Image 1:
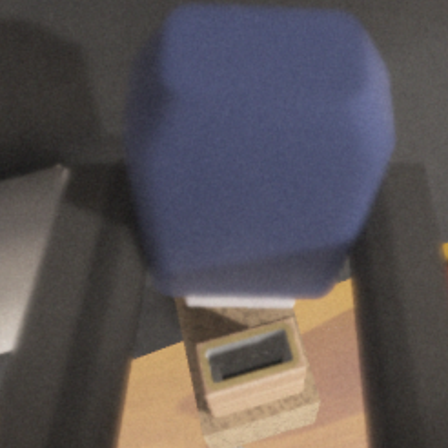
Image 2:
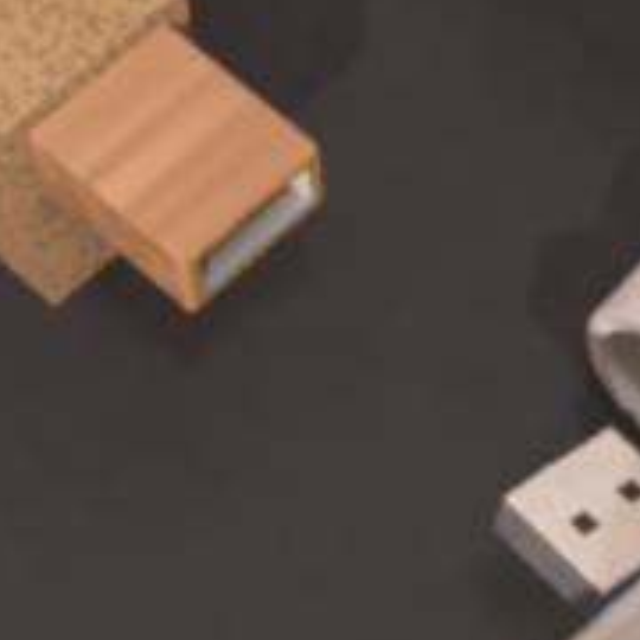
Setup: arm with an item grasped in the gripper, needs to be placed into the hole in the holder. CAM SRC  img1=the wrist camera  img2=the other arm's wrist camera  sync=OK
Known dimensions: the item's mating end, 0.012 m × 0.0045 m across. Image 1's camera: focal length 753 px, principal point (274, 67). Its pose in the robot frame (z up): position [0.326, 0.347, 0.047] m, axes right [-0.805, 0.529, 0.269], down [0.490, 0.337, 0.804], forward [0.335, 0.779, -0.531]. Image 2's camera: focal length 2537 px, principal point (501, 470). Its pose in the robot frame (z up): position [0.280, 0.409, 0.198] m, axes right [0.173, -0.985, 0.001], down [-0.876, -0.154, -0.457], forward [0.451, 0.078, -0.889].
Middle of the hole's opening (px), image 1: (249, 355)
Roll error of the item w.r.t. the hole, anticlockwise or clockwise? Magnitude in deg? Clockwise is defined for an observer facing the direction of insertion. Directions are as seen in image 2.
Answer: Clockwise, 16°
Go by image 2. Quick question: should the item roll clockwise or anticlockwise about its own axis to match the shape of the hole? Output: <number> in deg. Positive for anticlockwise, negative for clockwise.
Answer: 16
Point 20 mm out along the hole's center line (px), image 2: (429, 375)
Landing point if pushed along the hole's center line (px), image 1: (248, 354)
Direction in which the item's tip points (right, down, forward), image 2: [-0.68, -0.66, 0.34]
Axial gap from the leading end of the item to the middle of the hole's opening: 33 mm
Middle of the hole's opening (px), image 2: (255, 230)
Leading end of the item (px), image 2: (551, 476)
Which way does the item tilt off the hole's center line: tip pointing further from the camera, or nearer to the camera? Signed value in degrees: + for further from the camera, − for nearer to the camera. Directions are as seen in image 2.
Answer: 2
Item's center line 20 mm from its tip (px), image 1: (247, 218)
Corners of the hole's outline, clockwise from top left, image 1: (205, 350), (284, 327), (294, 360), (213, 384)
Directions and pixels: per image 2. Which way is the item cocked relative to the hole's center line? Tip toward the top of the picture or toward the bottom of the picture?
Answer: Up
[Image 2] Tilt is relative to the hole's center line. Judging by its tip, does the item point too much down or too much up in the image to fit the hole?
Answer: up
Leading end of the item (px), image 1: (240, 287)
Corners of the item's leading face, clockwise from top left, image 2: (503, 494), (610, 424), (597, 458), (491, 528)
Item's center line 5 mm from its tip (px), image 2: (595, 518)
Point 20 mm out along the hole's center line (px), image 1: (245, 320)
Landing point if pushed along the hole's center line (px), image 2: (256, 230)
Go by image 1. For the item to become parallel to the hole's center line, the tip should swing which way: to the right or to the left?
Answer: Right
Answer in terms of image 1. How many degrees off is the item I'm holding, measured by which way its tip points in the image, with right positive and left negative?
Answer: -4°
